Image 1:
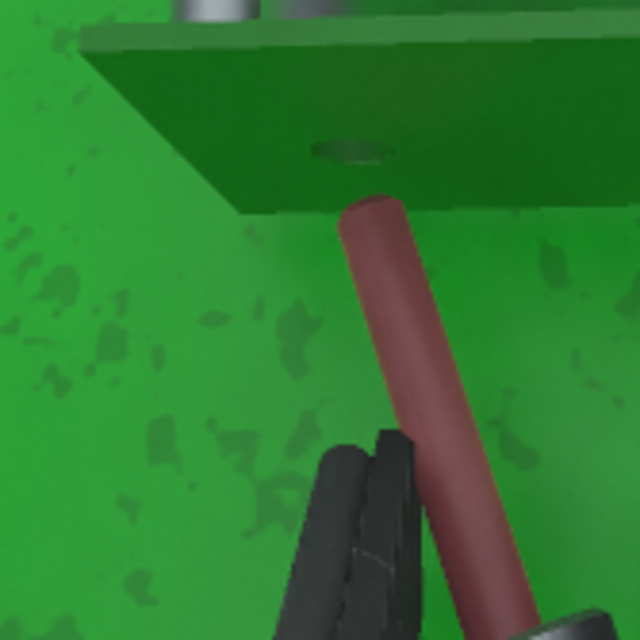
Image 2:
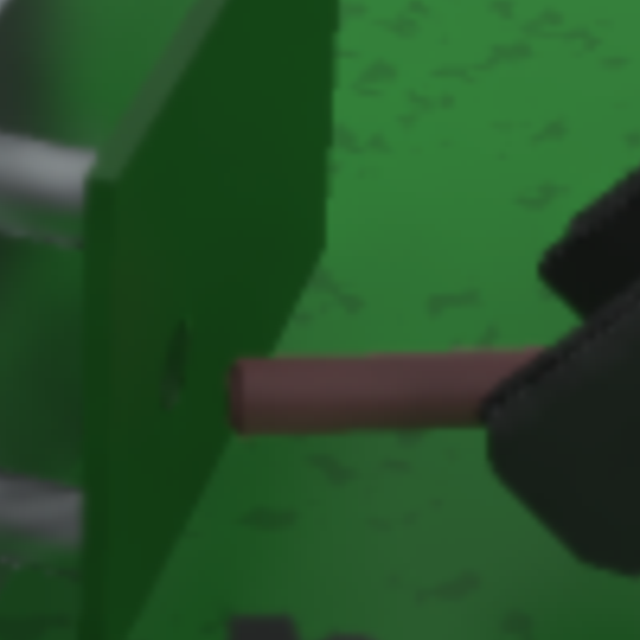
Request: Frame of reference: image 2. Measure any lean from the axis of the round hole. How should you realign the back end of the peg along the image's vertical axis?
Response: Tilt it down

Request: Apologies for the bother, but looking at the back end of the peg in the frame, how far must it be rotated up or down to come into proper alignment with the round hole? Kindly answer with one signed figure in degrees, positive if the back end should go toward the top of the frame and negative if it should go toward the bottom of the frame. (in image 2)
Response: -14°

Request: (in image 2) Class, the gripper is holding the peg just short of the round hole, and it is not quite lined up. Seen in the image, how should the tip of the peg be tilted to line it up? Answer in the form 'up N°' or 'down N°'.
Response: up 14°

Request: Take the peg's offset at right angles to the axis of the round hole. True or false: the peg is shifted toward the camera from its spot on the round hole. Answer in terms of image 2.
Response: False

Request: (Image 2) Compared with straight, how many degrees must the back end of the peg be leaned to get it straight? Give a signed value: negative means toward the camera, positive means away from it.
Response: -16°

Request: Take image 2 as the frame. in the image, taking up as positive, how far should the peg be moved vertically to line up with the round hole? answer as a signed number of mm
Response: +1.2 mm
